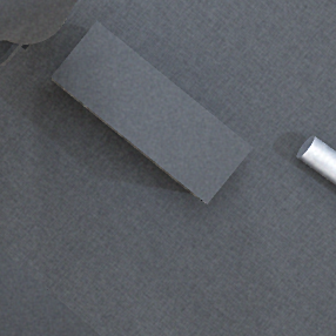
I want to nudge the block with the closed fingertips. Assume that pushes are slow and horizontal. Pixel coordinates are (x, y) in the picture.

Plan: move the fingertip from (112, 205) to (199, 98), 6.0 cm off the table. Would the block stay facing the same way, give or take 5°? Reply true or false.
false
